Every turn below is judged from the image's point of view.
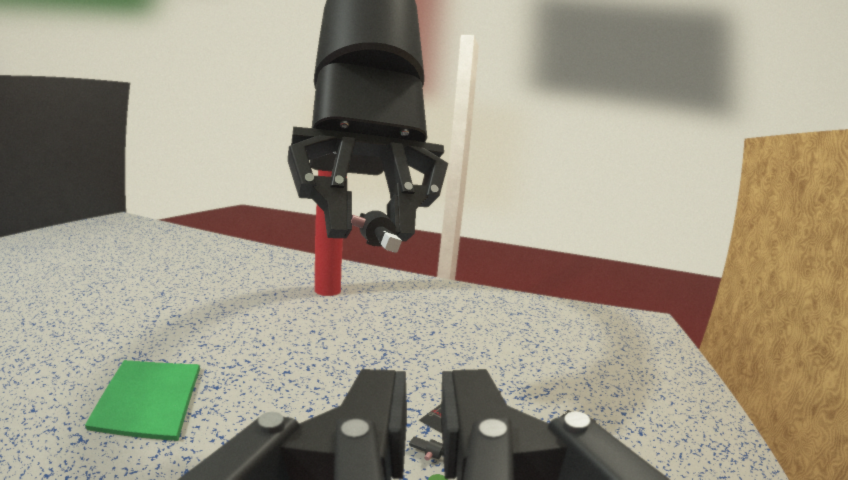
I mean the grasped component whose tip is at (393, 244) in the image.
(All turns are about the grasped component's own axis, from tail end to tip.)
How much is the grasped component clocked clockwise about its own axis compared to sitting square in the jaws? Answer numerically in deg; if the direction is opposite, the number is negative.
+15

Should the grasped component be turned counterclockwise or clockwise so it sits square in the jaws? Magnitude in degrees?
15° counterclockwise
